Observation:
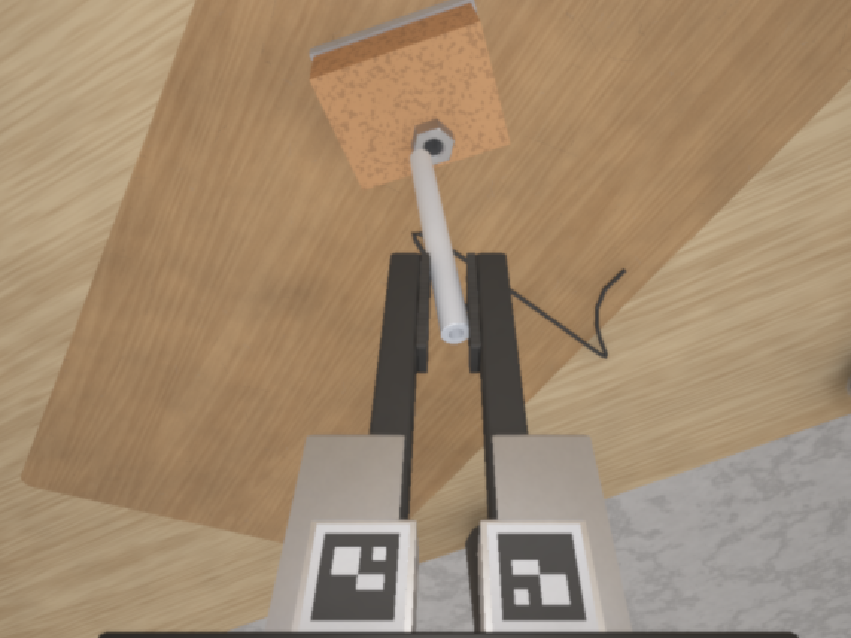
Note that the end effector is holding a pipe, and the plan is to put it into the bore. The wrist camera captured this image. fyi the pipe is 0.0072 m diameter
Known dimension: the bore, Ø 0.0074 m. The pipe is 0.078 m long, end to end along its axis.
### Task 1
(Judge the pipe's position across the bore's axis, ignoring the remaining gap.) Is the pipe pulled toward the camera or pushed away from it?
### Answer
pulled
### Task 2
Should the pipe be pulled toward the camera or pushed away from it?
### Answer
pushed
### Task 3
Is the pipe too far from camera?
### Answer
No
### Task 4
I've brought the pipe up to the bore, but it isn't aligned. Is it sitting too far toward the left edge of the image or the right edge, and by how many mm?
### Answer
The left edge, 5.5 mm
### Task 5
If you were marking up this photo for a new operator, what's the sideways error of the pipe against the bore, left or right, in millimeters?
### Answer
Left, 5.5 mm
